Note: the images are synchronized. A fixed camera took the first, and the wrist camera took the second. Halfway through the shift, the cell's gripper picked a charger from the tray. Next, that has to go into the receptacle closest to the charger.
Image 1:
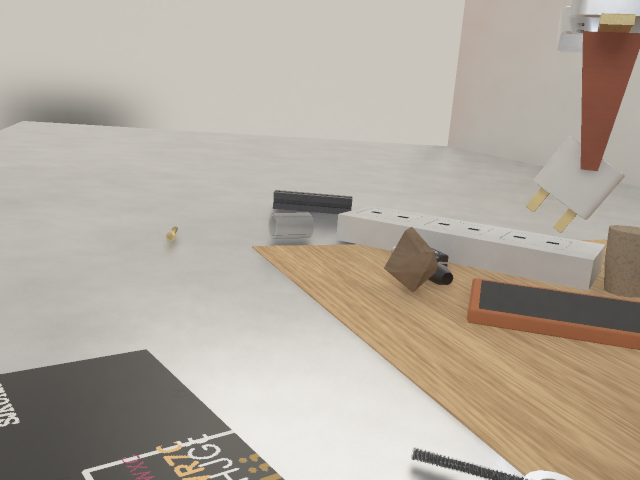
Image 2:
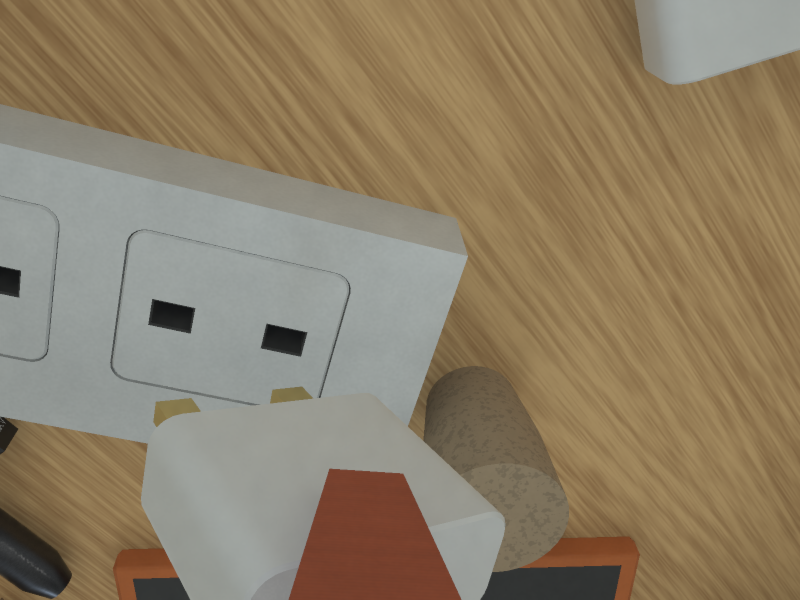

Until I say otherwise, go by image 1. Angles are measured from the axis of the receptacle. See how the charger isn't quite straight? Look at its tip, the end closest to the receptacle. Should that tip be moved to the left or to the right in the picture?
Right
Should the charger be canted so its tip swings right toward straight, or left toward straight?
Right
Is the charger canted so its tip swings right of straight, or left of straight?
Left
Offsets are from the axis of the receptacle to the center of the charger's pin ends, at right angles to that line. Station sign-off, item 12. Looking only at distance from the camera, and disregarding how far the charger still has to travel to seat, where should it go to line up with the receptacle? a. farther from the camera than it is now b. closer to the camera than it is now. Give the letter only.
a
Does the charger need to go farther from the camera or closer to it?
Farther from the camera, by 6.4 mm.
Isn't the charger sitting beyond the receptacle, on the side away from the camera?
No
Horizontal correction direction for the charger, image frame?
left
